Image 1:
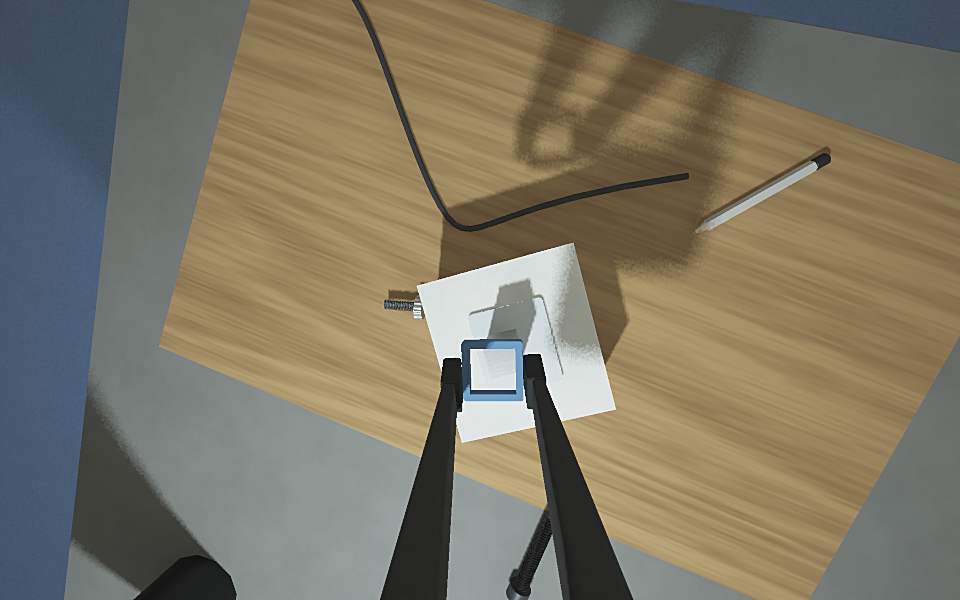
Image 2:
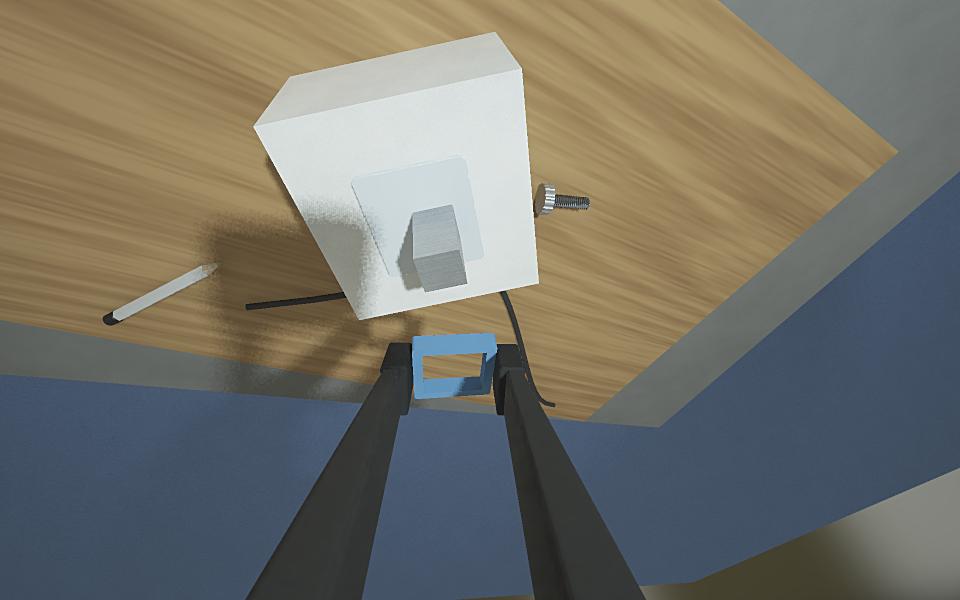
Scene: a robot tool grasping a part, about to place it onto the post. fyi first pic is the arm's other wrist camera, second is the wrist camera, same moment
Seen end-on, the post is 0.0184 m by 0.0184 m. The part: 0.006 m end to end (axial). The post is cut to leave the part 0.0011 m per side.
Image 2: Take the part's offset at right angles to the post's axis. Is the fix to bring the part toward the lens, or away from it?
Toward the lens, 6.7 mm.
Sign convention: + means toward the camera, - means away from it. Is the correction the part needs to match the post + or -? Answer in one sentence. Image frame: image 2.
The correction is +.
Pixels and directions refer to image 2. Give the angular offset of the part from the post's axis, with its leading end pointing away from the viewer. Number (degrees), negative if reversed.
0.0
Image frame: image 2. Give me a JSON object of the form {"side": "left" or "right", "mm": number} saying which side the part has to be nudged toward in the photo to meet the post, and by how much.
{"side": "left", "mm": 1.2}
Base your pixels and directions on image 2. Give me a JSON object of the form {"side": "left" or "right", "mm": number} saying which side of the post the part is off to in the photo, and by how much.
{"side": "right", "mm": 1.2}
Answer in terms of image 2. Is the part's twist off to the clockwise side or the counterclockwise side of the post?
clockwise
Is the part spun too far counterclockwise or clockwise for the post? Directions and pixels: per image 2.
Clockwise
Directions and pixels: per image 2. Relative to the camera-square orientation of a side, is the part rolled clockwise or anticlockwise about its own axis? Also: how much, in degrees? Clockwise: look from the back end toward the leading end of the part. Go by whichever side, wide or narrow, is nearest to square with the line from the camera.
5.2 degrees clockwise
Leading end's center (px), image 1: [493, 368]
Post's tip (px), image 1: [502, 359]
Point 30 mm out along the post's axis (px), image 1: [499, 375]
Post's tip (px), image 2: [441, 271]
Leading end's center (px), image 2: [452, 359]
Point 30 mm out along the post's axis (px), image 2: [446, 325]
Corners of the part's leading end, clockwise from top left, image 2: [411, 335], [495, 332], [487, 380], [414, 385]
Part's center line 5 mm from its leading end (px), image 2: [453, 371]
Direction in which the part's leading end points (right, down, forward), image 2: [-0.12, -0.68, 0.72]
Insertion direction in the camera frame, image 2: [-0.12, -0.68, 0.72]
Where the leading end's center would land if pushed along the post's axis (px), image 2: [445, 283]
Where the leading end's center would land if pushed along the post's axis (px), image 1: [499, 348]
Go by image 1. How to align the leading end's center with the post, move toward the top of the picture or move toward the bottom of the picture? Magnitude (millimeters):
6.5 mm down
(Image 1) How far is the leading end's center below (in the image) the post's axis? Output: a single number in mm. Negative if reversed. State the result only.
-6.5
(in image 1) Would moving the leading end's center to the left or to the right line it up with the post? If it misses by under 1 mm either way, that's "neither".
Right
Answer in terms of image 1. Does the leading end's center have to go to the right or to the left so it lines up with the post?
Right
